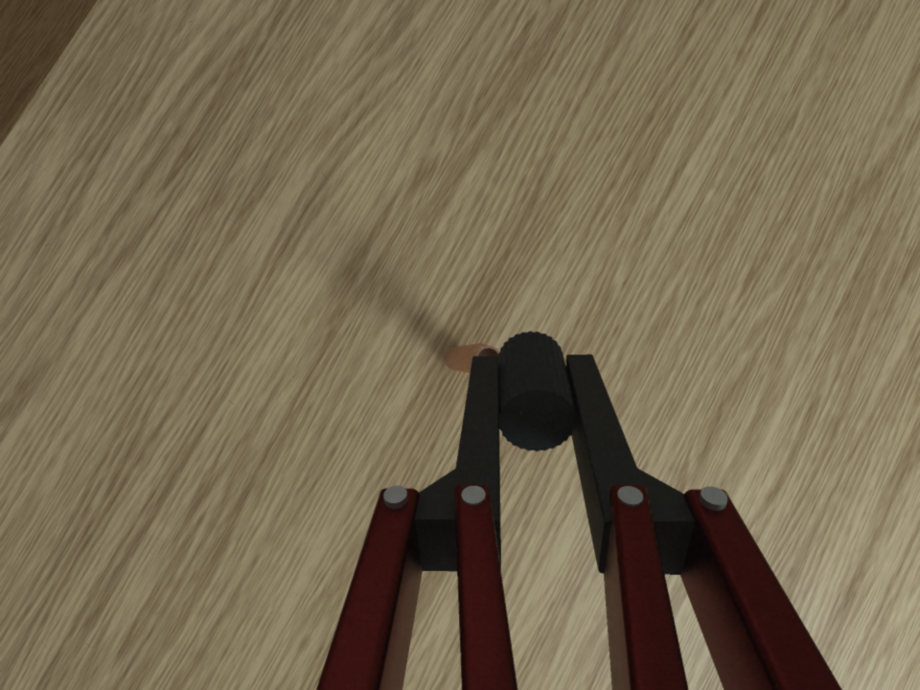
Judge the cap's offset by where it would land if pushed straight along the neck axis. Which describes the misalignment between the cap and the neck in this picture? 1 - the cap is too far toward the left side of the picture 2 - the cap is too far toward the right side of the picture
1

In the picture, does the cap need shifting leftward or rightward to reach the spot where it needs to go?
It needs shifting rightward.

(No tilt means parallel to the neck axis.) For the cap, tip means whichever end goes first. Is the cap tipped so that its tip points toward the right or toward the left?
Its tip points toward the right.

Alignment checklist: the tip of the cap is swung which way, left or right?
right

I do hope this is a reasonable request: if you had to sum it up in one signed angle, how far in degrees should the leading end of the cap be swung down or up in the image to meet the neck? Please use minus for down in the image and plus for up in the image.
-32°
